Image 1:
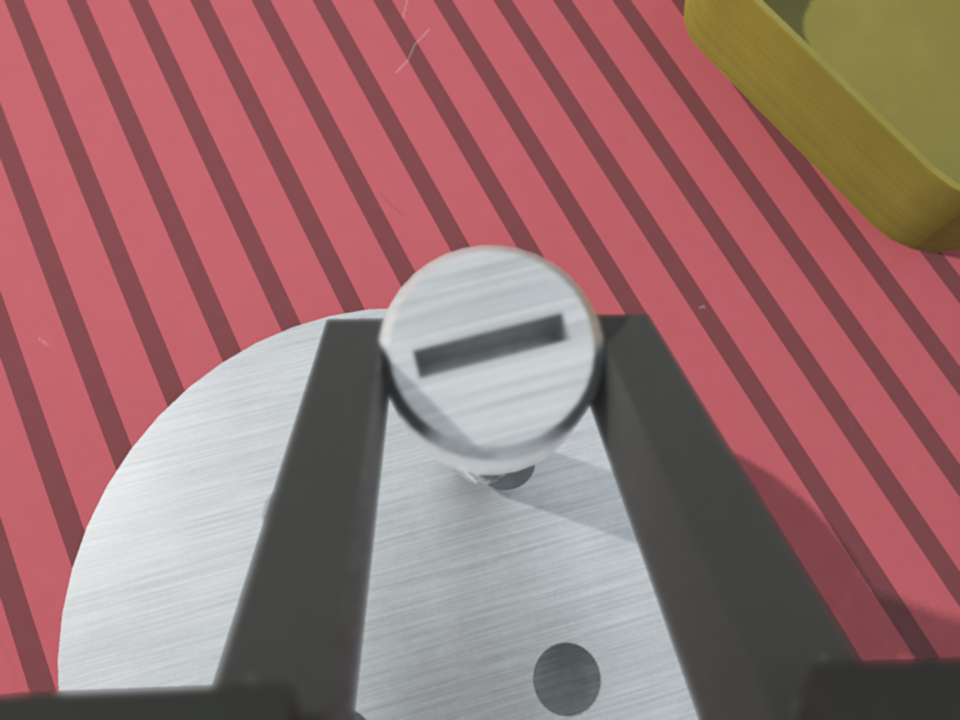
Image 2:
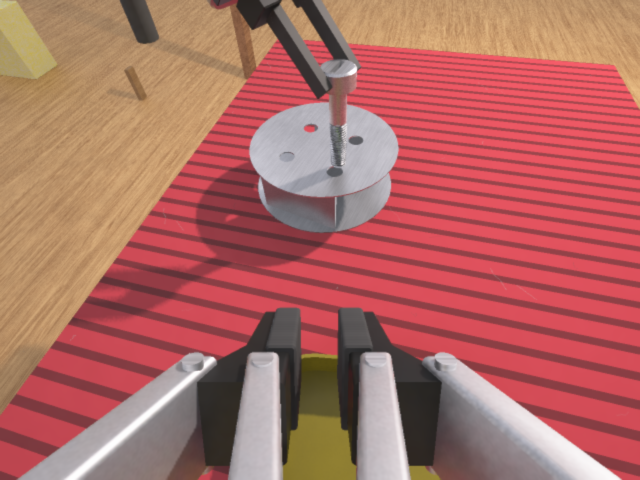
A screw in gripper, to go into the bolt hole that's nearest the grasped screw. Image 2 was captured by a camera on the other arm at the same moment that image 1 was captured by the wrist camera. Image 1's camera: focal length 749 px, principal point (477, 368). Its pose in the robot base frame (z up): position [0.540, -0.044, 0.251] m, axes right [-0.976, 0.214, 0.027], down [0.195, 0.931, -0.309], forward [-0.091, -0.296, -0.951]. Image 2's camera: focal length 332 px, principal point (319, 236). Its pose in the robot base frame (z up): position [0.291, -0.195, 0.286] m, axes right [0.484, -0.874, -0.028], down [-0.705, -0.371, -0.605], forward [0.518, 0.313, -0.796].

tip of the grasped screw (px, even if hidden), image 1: (482, 454)
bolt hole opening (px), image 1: (504, 458)
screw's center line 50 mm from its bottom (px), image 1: (486, 413)
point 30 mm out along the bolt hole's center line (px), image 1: (512, 432)
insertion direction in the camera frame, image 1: [-0.03, 0.31, 0.95]
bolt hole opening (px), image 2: (334, 171)
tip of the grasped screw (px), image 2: (338, 163)
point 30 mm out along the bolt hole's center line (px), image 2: (335, 147)
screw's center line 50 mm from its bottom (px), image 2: (338, 117)
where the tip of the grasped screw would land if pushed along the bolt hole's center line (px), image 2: (338, 168)
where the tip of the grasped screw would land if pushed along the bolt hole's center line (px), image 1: (481, 459)
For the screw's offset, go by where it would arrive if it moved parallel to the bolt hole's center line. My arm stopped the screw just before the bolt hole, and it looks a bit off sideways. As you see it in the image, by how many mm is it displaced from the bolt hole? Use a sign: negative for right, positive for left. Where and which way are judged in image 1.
+6 mm
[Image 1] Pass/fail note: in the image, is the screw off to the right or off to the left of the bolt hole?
Off to the left
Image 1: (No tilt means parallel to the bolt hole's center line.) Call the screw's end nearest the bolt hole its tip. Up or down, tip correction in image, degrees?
Down 3°
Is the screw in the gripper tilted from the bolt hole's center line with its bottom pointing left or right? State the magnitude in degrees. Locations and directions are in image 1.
right, 1°
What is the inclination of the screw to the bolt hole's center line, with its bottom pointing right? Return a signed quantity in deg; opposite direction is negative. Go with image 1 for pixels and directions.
1
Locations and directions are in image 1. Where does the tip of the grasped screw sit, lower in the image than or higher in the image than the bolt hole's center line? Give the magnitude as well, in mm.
0 mm
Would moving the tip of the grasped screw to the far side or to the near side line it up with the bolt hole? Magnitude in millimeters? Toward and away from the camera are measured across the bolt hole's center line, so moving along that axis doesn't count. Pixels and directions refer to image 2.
near side, 5 mm
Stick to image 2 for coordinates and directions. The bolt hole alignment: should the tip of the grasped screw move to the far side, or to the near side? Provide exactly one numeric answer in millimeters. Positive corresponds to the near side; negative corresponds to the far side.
5
